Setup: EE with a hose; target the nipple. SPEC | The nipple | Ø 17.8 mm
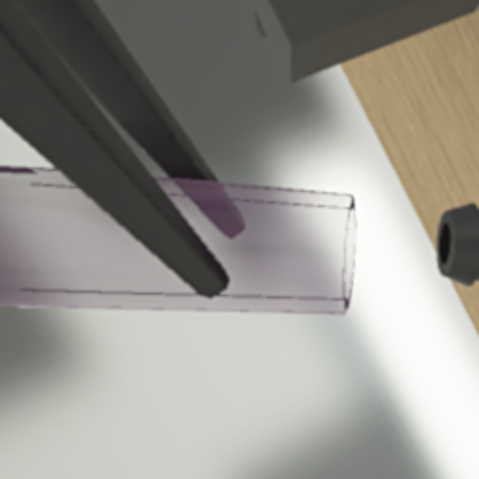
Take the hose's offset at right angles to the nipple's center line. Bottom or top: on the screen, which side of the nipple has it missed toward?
bottom

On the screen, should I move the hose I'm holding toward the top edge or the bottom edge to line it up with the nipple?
top
